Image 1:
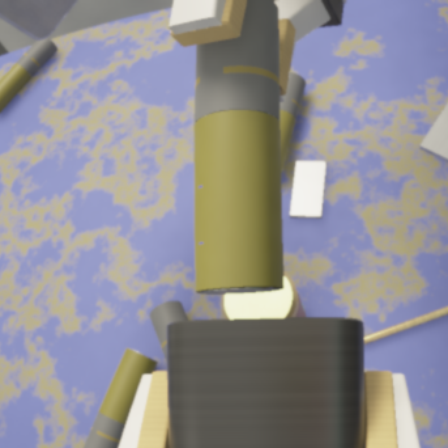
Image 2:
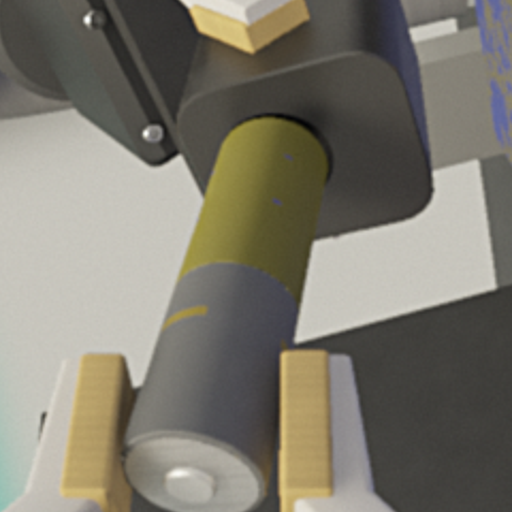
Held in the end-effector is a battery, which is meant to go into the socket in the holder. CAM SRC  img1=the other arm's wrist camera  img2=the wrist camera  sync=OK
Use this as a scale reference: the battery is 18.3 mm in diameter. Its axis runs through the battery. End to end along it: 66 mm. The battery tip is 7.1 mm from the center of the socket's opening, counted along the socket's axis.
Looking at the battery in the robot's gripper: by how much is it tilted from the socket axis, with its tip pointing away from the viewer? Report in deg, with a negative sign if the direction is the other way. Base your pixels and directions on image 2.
-1
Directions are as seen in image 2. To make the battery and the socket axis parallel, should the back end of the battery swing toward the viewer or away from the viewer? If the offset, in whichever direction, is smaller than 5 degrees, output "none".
none
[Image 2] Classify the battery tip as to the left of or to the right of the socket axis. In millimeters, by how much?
0.5 mm left
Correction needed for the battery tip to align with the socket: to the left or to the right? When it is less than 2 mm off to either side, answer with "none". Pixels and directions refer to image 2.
none
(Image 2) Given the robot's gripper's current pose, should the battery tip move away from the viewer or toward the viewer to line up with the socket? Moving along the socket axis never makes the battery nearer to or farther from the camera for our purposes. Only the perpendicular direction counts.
away
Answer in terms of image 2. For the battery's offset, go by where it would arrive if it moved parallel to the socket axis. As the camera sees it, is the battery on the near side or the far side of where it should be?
the near side
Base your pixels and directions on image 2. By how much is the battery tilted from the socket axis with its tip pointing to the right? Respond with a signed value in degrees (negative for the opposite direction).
5
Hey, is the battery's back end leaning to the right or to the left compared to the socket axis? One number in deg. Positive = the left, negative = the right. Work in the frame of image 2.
5
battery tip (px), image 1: [240, 291]
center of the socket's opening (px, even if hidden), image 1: [260, 325]
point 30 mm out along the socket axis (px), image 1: [261, 182]
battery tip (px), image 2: [273, 162]
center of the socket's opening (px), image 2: [276, 160]
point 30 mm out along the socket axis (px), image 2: [264, 272]
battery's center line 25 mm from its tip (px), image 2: [248, 259]
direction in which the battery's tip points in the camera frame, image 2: [0.15, -0.74, 0.66]
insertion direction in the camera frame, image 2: [0.06, -0.74, 0.67]
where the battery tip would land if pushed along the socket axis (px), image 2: [276, 139]
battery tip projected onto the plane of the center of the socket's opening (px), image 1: [240, 326]
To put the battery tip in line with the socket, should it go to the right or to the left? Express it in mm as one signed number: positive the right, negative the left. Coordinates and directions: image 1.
4.2
